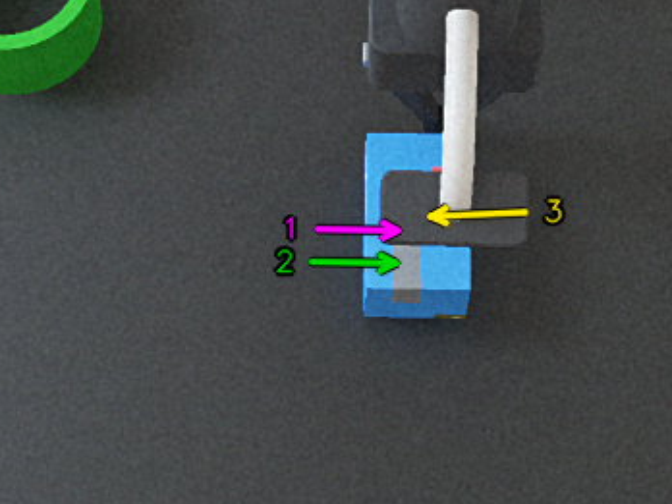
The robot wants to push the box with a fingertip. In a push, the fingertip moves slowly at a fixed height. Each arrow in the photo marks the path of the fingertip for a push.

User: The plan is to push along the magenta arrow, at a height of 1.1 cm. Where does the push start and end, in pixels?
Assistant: From (317, 229) to (398, 230)

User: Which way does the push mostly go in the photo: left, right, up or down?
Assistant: right

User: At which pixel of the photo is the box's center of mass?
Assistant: (415, 225)

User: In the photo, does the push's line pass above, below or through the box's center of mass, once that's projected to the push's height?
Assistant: Through it

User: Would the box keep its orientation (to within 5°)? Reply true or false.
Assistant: true
